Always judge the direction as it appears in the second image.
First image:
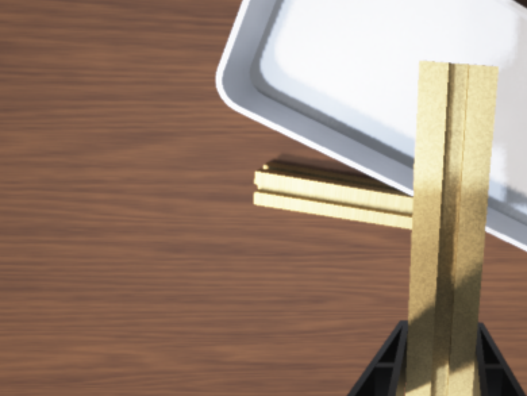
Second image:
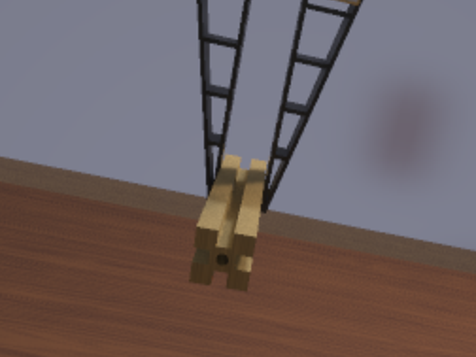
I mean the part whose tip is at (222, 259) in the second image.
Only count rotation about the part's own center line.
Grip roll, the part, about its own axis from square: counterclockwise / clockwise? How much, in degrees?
Counterclockwise, 2°
